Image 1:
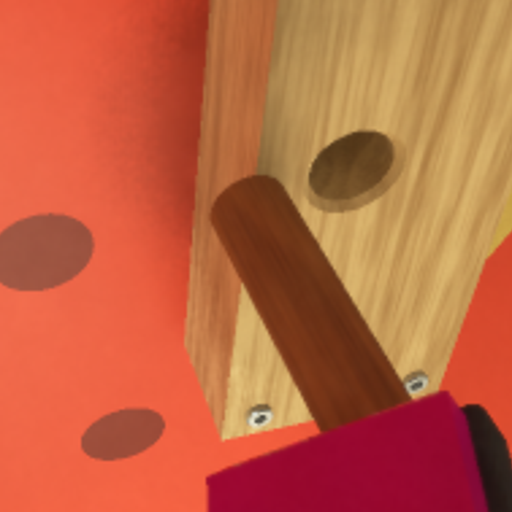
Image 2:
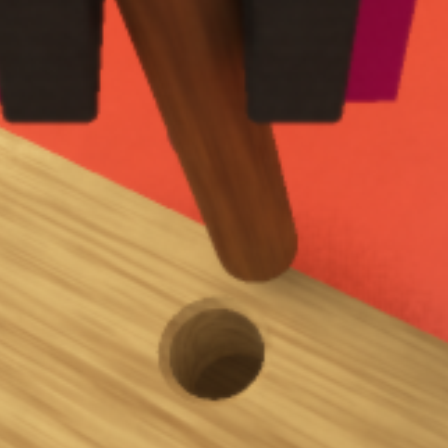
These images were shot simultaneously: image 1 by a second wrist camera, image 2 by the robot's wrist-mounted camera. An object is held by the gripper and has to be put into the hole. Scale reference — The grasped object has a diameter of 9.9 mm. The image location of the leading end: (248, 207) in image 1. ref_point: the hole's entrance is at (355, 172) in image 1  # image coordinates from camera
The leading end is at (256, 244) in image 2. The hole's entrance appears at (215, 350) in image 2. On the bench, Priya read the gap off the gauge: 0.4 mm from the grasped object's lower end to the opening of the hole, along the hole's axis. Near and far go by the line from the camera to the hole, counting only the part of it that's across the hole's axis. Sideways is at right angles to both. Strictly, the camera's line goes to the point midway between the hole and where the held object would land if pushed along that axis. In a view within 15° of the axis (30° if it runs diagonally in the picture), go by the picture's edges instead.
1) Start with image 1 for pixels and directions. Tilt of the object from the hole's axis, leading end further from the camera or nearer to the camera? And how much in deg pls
0.4° further
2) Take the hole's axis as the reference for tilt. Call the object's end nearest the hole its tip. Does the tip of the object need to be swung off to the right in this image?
Yes.
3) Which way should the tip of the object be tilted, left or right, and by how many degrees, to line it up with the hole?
Right, 2.6 degrees
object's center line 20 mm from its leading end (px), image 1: (313, 322)
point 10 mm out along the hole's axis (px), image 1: (387, 227)
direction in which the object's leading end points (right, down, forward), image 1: [-0.31, -0.71, 0.63]
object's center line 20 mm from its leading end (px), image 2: (232, 168)
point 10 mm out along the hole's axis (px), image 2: (200, 316)
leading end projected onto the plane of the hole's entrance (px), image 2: (257, 246)
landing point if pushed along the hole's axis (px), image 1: (247, 204)
